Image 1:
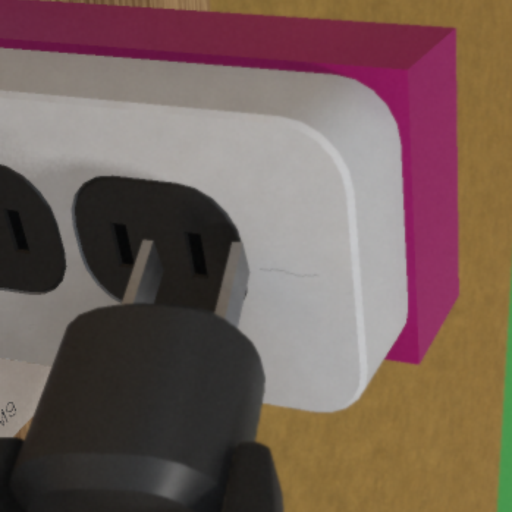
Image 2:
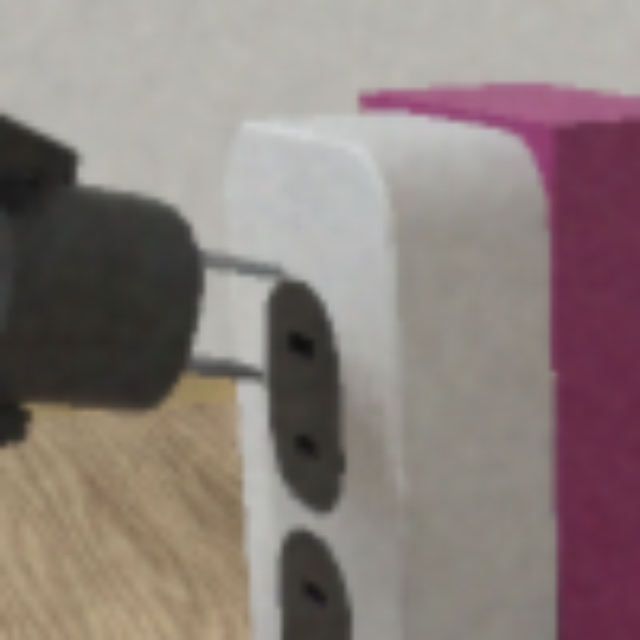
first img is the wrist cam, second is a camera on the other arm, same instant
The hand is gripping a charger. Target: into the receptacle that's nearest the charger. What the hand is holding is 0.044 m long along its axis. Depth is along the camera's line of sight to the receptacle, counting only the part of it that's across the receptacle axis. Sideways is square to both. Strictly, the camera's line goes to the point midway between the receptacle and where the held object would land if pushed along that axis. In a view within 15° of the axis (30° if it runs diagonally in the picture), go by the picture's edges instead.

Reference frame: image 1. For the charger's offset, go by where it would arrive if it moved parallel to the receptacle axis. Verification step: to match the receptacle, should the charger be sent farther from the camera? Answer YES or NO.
YES
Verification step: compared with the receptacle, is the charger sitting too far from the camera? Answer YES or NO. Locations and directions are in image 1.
NO
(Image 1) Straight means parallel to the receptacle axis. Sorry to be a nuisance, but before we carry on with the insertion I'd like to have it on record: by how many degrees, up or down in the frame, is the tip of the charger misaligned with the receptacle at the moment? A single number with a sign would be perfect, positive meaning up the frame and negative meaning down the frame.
+23.7°
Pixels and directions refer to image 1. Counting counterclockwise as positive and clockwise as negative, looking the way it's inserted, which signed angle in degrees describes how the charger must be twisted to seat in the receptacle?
4.0°
